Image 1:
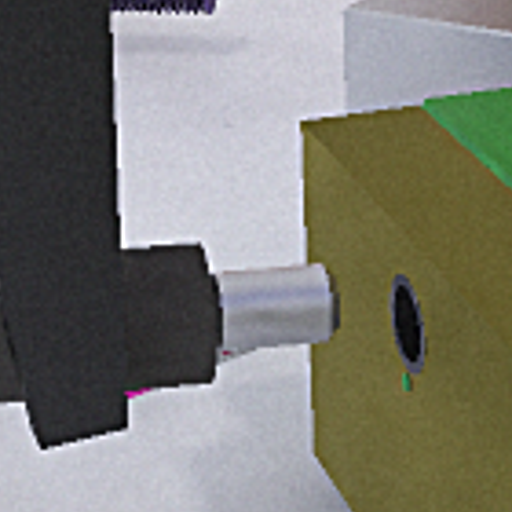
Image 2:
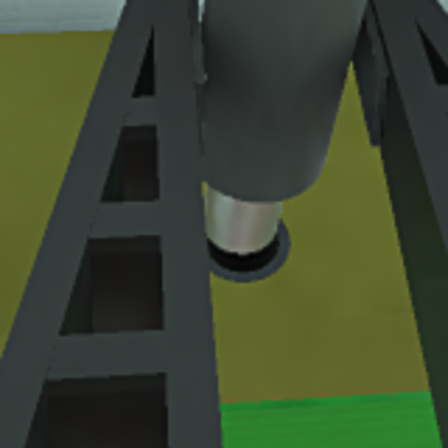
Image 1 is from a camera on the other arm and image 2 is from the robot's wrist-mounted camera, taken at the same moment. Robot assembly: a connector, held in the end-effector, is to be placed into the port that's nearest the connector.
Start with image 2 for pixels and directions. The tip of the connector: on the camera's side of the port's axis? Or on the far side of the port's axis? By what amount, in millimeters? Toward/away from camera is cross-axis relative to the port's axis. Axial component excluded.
4.8 mm to the camera's side
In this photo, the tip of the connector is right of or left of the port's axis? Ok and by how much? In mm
0.6 mm left
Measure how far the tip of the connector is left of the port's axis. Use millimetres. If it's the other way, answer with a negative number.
0.6
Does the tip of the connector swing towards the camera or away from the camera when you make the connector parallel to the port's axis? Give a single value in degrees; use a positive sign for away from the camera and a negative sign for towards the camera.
-2
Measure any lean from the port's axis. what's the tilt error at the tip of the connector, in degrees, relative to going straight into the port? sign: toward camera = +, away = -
-2°
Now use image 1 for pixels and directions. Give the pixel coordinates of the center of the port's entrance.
(407, 324)
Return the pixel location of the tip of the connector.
(334, 301)
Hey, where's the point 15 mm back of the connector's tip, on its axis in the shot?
(195, 313)
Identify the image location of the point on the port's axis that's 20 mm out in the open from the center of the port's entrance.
(231, 354)
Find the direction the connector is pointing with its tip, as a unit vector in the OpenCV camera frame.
[0.96, -0.09, 0.26]
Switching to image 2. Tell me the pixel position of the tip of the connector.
(237, 227)
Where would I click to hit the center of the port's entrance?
(242, 241)
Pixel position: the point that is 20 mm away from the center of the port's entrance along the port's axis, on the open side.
(247, 122)
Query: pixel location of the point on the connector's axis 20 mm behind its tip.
(262, 105)
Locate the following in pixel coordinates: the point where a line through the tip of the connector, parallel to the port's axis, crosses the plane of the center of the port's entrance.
(235, 276)
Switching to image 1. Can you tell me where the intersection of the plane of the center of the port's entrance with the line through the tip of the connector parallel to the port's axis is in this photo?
(410, 289)
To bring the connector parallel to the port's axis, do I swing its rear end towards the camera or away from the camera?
Towards
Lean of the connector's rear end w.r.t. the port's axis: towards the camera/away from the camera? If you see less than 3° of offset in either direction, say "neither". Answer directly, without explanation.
Away
